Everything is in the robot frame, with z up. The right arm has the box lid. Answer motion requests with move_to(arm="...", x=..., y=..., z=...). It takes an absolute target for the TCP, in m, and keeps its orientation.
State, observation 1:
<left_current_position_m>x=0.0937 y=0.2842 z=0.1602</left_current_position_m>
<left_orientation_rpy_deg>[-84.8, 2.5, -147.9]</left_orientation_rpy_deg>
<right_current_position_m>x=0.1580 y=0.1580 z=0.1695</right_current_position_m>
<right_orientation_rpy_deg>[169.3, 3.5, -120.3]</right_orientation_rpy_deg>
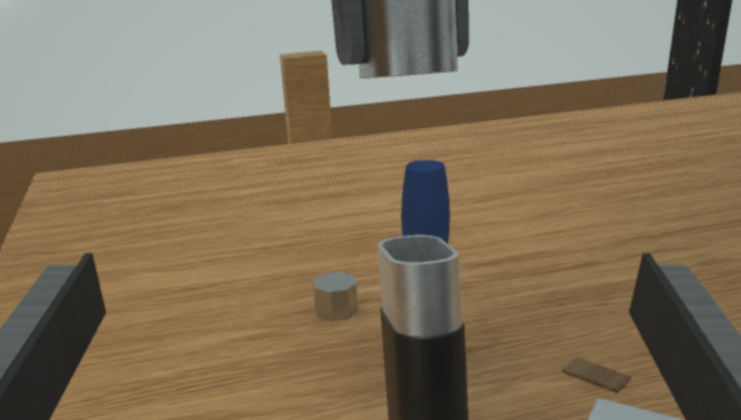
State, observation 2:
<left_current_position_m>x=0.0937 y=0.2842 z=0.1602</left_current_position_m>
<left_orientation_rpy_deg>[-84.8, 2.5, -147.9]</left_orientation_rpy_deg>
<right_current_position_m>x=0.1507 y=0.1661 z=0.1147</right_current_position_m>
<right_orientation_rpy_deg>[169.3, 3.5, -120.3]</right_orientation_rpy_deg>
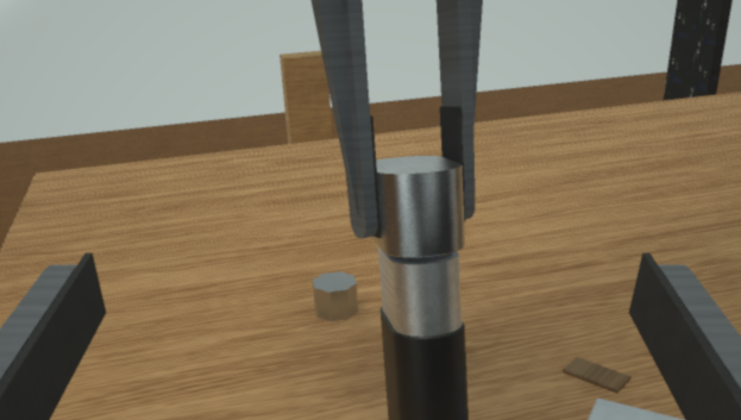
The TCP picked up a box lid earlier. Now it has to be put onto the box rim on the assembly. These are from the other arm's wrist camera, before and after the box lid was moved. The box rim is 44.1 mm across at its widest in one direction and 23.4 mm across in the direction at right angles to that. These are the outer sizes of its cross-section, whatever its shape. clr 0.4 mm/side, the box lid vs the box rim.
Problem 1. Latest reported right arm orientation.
[169.3, 3.5, -120.3]
